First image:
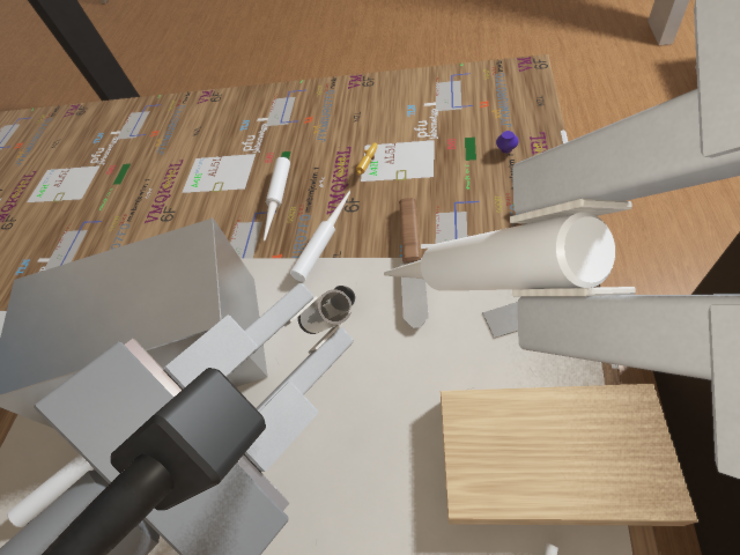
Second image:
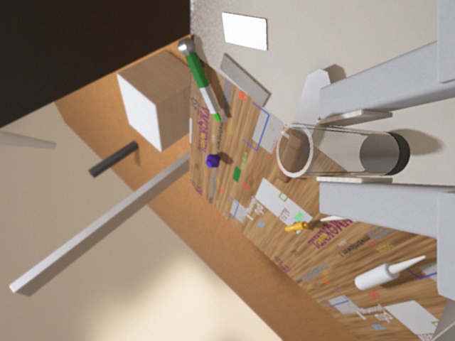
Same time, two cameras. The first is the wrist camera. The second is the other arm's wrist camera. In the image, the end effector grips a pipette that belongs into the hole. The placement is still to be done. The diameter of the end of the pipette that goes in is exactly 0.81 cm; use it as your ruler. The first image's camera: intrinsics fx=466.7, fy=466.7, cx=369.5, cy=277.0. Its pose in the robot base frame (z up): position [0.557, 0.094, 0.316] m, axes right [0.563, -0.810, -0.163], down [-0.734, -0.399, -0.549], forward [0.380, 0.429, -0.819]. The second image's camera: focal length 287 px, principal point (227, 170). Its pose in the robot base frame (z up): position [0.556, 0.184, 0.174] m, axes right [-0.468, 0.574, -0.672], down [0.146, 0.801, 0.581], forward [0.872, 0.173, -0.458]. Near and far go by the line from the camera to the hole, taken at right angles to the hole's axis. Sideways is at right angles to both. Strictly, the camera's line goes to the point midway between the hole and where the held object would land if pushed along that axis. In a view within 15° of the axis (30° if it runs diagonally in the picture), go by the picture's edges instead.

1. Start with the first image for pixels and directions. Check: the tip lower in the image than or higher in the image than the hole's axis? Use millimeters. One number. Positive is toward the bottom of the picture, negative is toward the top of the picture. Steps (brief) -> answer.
Tip at (385, 273), hole at (335, 306)
Gap along the axis ≈ 69.0 mm
Pushed straight in, it lands at (336, 302)
Its miss has a component of 3.3 px toward the top of the picture
Scale that way ≈ 1.91 px/mm
Offset = 3.3 / 1.91 = 1.7 mm
So: -1.7
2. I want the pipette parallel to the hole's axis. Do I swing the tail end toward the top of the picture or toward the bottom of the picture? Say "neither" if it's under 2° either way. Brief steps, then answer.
Tip at (385, 273)
50 mm back along its center line: (451, 265)
If it were straight, that would be at (449, 236)
The difference has a component of 26.6 px toward the bottom of the picture
At about 3.45 px/mm, that's 26.6 / 3.45 = 7.7 mm
Its tail end leans asin(7.7 / 50) = 9° that way, so its tip points toward the top of the picture
So: up
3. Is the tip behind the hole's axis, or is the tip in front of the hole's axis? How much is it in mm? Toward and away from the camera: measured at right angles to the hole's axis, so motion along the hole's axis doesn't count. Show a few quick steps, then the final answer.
The first image: tip at (385, 273), hole at (335, 306)
The second image: tip at (55, 146), hole at (293, 150)
Let g be the gap along the axis, d the offset away from the first image's camera, and s the offset downward in the first image
s ≈ -1.7 mm
In the first image it looks 23.3 mm out along the axis: 0.31 g + 0.95 d + 0.01 s = 23.3
In the second image it looks 53.3 mm out along the axis: 0.75 g + 0.65 d - 0.09 s = 53.3
Solving: g = 69.1 mm, d = 2.0 mm
So: behind, 2.0 mm
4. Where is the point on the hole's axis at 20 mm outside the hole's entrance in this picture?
(346, 300)
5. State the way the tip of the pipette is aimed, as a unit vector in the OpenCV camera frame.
[-0.35, 0.04, 0.94]
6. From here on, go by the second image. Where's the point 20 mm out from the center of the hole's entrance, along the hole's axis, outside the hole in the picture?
(242, 147)
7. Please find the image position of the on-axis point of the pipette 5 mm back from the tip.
(29, 142)
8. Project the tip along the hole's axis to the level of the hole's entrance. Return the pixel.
(289, 154)
